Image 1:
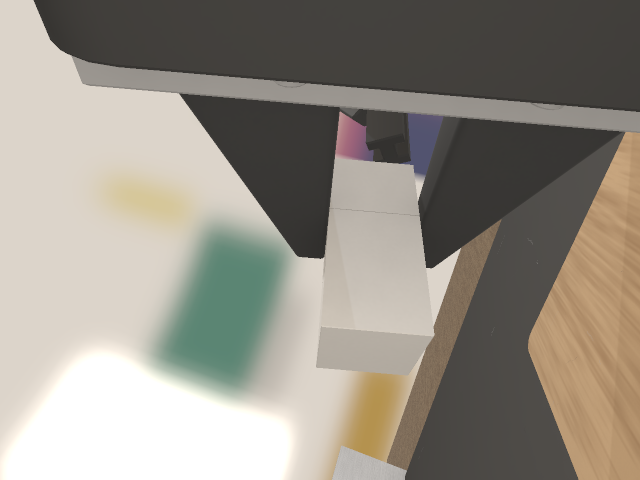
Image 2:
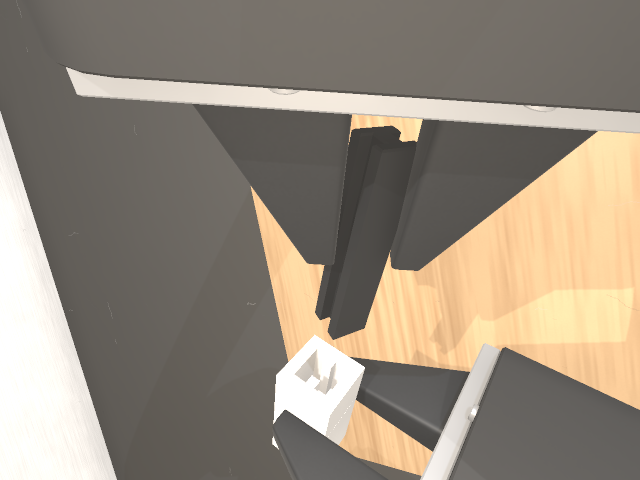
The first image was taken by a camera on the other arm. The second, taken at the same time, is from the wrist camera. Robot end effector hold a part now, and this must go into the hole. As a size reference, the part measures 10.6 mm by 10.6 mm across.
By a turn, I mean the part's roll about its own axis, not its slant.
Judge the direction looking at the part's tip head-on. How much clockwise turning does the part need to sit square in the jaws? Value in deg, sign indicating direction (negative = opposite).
-31
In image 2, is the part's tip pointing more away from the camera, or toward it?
away
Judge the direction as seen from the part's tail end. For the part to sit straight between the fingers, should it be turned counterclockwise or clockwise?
clockwise
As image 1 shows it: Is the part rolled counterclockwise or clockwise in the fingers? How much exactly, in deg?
31° clockwise
